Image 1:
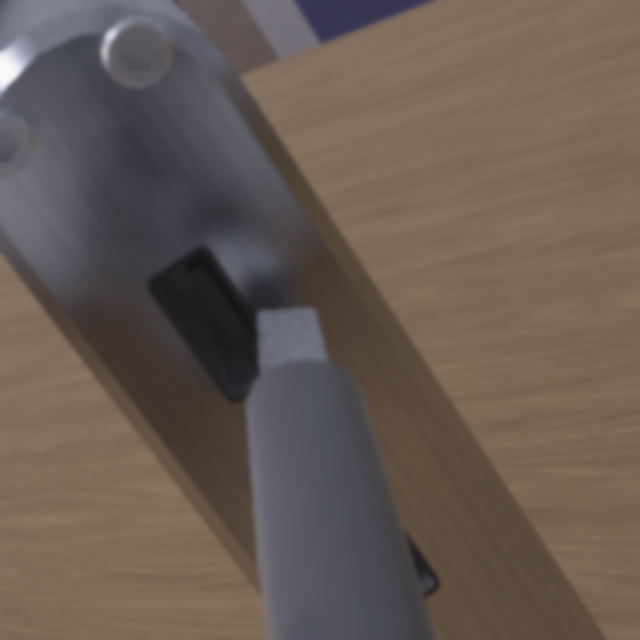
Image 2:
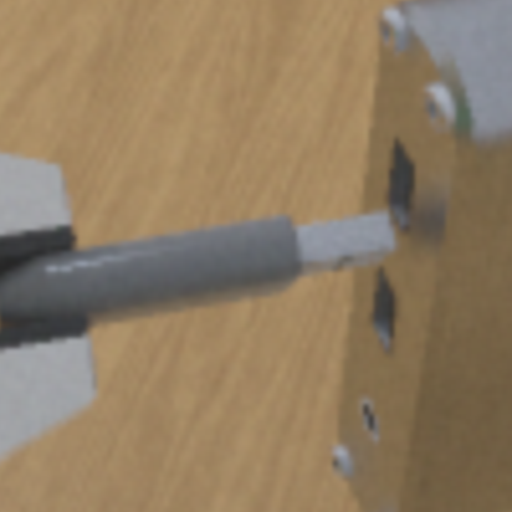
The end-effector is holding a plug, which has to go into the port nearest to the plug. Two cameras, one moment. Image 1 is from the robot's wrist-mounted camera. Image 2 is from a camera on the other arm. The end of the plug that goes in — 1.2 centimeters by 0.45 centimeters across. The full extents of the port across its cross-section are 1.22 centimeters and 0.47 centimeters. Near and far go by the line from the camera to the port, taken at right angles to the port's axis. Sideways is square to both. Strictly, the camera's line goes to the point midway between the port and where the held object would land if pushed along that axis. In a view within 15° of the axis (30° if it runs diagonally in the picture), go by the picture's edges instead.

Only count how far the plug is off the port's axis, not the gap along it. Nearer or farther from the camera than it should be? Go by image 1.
farther

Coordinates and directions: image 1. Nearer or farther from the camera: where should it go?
nearer

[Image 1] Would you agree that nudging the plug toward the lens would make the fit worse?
No

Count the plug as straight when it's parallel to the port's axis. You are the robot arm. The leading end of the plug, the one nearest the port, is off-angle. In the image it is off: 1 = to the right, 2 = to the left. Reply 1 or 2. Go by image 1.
1

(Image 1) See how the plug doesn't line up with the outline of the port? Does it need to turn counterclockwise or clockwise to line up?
counterclockwise

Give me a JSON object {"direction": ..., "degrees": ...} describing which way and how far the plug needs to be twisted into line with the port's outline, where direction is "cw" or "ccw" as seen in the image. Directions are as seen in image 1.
{"direction": "ccw", "degrees": 28}

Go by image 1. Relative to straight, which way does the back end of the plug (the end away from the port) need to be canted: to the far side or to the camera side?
Camera side

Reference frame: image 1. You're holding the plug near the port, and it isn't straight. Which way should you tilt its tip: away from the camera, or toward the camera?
away

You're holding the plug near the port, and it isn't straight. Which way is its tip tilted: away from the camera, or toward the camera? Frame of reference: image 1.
toward

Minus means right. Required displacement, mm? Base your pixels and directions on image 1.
3.5 mm
